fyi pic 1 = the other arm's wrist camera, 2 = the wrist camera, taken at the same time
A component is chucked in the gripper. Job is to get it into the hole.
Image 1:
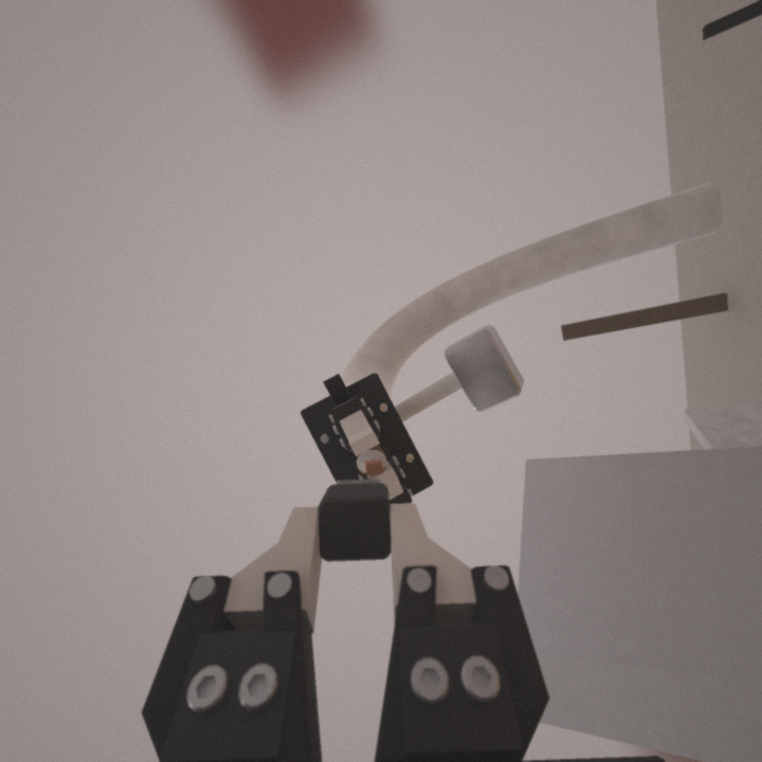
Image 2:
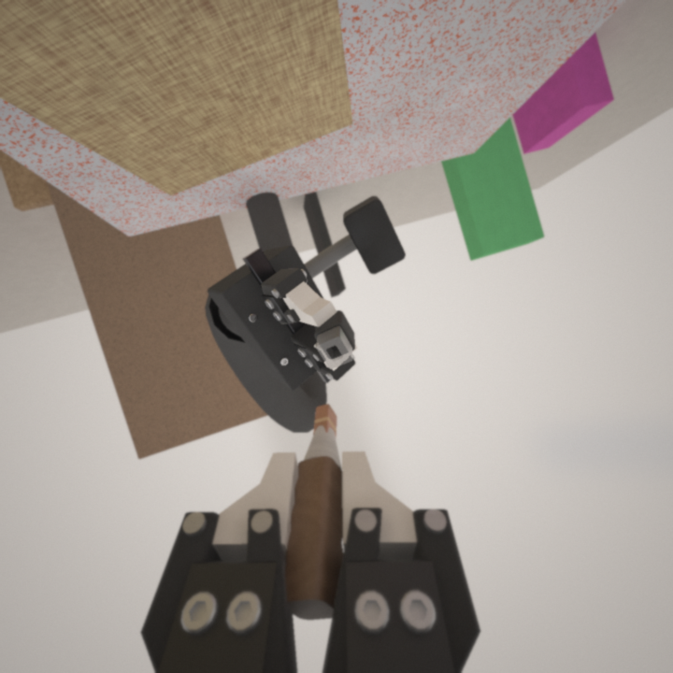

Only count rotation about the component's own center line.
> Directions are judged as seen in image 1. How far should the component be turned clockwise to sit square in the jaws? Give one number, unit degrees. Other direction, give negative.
-22
